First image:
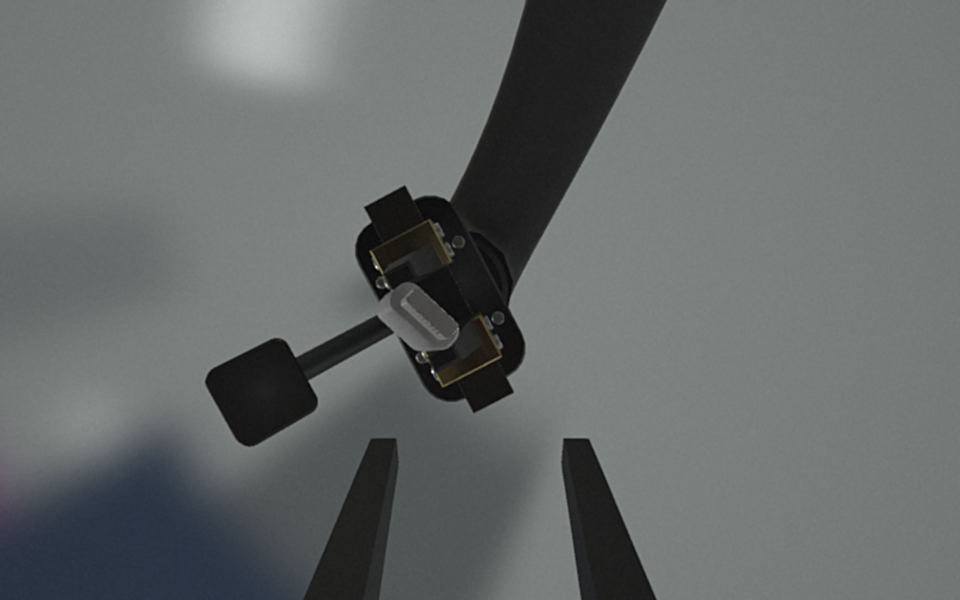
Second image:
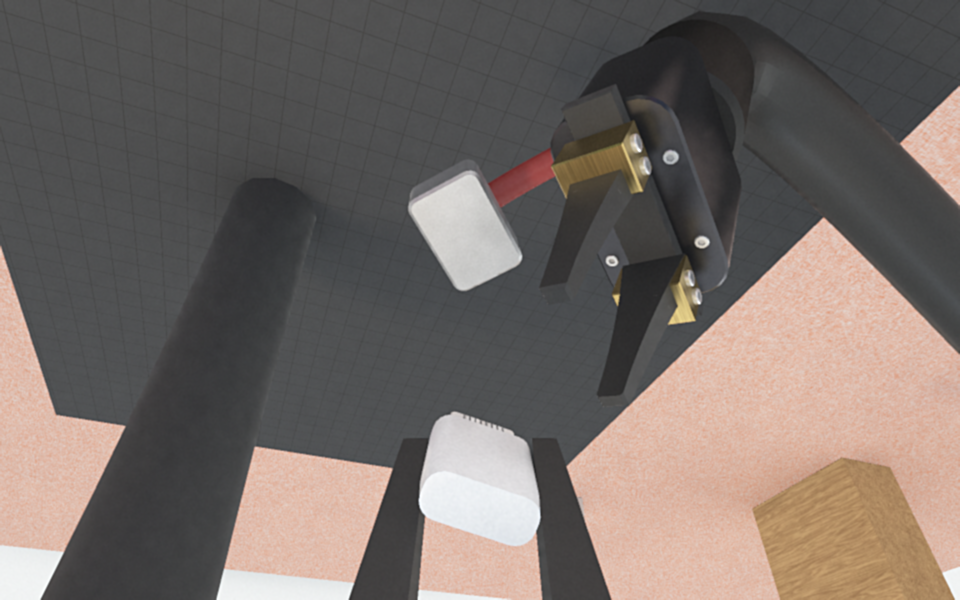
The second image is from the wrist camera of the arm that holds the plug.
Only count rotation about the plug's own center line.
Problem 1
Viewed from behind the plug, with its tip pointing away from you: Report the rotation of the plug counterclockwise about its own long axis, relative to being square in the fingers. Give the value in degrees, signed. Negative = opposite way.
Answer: -20
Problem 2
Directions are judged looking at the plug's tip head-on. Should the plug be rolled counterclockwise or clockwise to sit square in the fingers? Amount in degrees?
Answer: 20° clockwise
